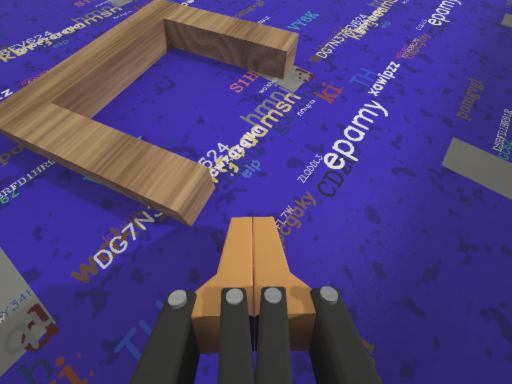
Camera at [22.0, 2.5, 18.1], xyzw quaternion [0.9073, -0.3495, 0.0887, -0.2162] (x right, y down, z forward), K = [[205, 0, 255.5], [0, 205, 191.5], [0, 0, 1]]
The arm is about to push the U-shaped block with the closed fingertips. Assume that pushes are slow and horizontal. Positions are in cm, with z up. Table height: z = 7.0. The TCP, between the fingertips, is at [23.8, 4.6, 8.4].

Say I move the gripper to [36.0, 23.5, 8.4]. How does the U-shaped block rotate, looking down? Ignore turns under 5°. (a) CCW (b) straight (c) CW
a
